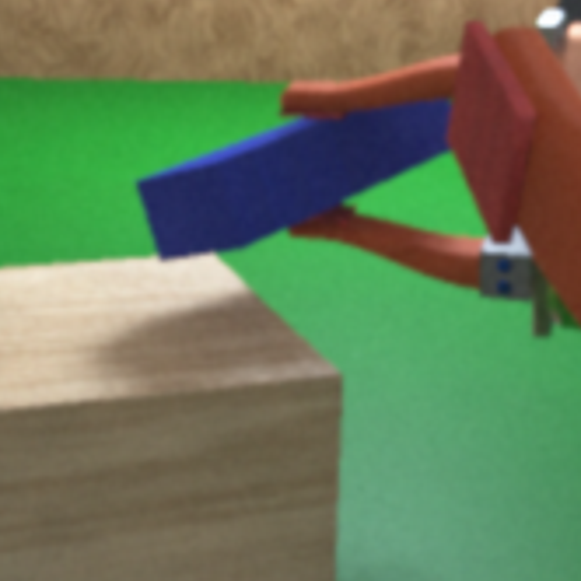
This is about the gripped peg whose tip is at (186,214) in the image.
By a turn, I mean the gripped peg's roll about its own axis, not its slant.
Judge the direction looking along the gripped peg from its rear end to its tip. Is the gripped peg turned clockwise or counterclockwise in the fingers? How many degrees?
19° clockwise
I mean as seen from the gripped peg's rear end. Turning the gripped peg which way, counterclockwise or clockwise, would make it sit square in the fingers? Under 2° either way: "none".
Counterclockwise
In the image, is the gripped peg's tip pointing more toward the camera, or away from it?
Toward
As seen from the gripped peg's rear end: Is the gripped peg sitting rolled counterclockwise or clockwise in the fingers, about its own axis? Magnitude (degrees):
19° clockwise
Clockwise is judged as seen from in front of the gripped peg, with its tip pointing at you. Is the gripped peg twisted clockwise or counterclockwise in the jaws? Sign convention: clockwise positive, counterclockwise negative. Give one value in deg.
-19
